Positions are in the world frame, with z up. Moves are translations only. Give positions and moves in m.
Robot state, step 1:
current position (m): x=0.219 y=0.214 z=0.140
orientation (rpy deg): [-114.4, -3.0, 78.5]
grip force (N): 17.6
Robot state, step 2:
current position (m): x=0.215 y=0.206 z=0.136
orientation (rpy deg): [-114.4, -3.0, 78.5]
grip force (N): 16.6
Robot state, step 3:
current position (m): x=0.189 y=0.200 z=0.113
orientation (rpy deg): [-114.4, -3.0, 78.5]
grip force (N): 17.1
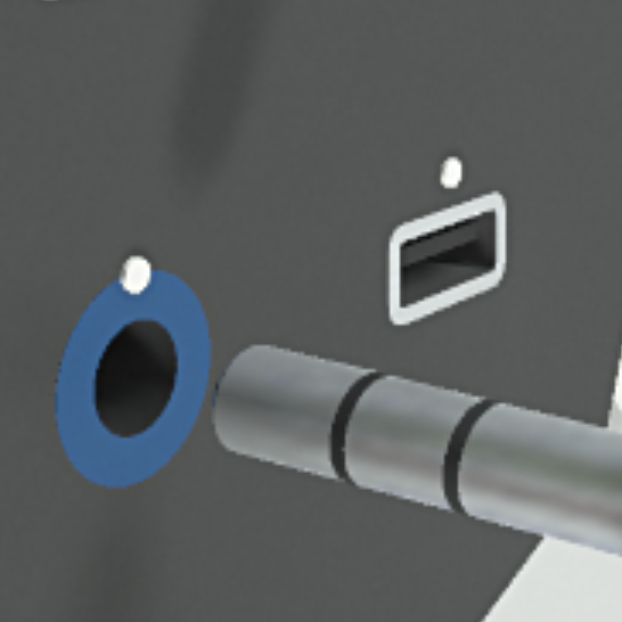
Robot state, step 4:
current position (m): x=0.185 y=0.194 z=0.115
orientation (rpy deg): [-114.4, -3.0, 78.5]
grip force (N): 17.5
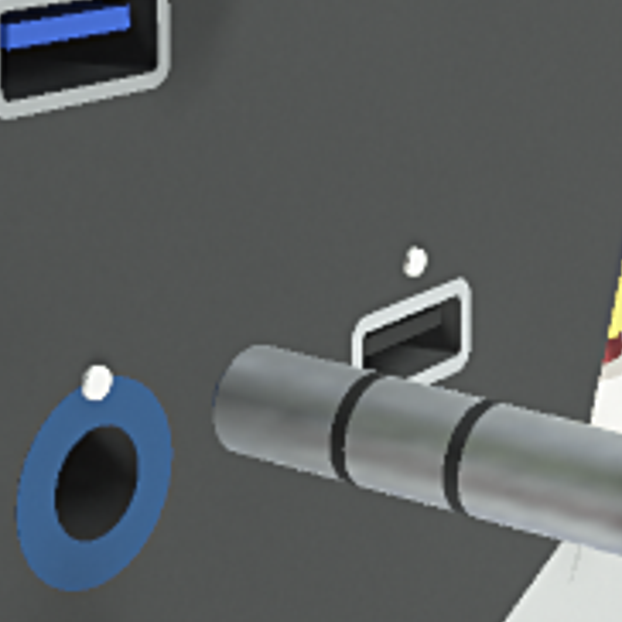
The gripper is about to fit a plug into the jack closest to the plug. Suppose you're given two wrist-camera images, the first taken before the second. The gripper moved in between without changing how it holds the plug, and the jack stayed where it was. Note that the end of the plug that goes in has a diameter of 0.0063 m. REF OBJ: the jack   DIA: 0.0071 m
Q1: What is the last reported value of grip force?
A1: 17.5 N
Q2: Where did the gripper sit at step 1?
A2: x=0.219 y=0.214 z=0.140
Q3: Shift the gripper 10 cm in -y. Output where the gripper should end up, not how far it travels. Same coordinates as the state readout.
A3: x=0.185 y=0.094 z=0.115
